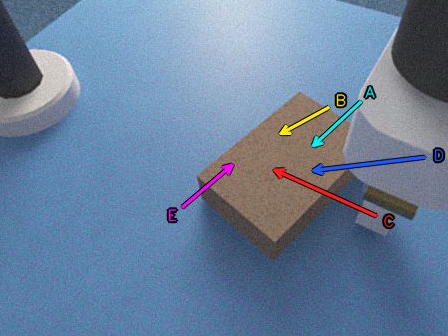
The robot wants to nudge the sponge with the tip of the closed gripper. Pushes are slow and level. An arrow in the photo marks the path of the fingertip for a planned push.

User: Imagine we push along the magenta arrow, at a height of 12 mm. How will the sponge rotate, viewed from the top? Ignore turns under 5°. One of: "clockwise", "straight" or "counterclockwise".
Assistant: clockwise
